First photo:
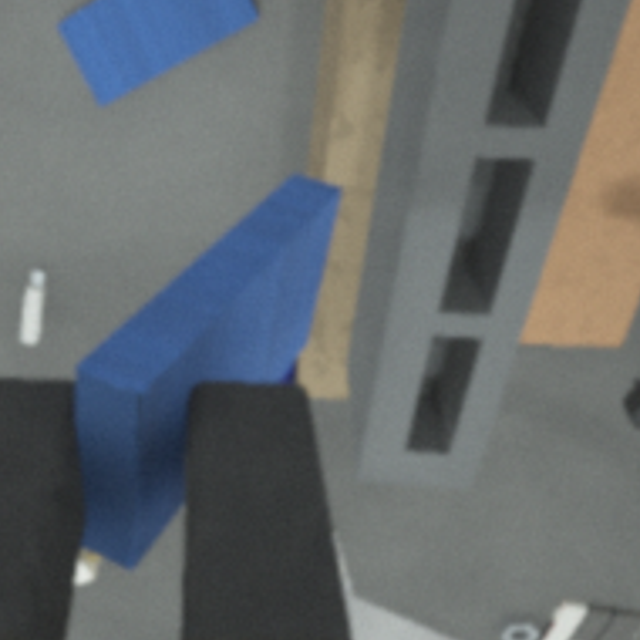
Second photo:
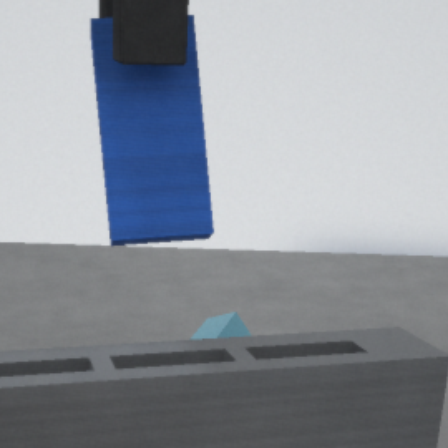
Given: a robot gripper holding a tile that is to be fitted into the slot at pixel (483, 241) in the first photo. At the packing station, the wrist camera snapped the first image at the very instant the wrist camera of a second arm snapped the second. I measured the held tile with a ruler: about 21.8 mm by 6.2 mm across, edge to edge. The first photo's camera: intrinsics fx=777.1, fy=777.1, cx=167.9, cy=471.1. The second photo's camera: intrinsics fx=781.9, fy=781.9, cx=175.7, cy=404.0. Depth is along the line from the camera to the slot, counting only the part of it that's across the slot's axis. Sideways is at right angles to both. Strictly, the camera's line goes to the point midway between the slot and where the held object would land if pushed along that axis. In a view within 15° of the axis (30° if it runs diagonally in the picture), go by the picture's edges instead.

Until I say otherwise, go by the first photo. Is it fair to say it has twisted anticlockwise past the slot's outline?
No
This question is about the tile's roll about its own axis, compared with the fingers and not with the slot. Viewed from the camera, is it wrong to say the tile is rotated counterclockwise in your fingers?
Yes
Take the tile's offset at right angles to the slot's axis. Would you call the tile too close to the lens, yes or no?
Yes
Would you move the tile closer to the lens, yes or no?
No
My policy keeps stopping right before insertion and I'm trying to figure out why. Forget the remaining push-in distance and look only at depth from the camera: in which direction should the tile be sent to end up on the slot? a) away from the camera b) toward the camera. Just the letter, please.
a
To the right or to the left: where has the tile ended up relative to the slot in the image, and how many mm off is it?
To the left, 23.2 mm
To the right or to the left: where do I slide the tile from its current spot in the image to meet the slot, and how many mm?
To the right, 23.2 mm
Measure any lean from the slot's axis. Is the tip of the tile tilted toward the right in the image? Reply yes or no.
yes
